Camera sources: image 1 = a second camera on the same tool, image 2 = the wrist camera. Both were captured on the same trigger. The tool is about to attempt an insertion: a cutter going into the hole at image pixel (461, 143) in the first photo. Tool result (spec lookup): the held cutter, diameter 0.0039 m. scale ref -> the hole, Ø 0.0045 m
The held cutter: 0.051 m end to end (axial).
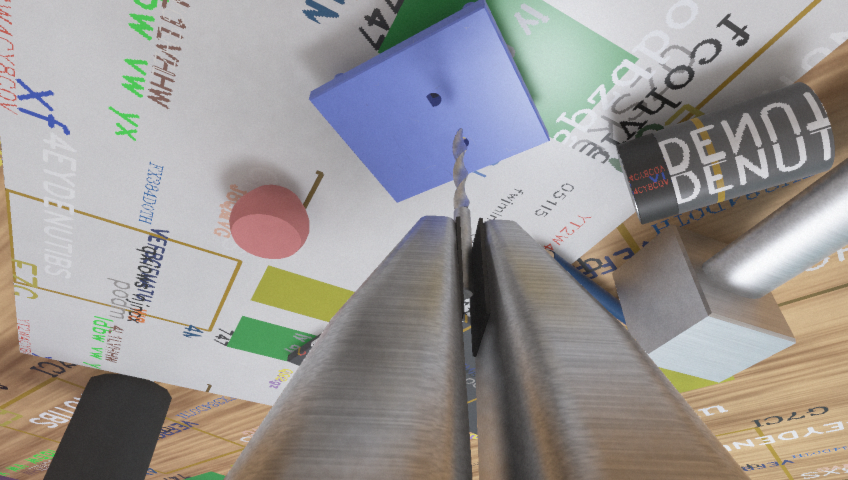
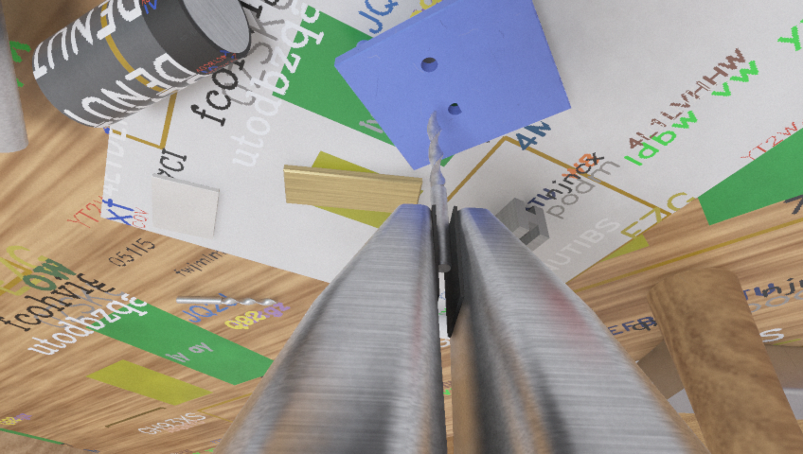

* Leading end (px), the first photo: [459, 133]
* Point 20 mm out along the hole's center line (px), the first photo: [463, 190]
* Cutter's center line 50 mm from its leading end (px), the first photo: [464, 290]
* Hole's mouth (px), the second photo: [429, 64]
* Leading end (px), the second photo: [433, 115]
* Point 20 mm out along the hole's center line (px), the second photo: [431, 111]
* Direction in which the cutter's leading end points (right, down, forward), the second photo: [0.00, -0.77, 0.64]
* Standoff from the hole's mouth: 8.8 mm
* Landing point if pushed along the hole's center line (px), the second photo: [432, 96]
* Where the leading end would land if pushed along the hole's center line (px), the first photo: [458, 113]

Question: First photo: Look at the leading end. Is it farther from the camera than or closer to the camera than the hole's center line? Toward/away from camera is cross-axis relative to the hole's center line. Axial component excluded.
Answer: Closer

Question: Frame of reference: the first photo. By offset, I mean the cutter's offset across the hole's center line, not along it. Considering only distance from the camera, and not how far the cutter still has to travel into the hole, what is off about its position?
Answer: It is too close to the camera

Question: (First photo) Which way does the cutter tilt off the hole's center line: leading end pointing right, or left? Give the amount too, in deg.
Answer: Right, 1°

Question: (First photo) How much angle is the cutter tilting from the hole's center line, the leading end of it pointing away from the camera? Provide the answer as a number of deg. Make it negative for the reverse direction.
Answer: -1

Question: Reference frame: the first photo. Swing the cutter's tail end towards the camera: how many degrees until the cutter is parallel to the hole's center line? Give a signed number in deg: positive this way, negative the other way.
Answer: 1

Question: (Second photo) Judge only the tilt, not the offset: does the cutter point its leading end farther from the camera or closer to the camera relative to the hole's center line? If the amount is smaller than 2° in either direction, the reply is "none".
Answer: none
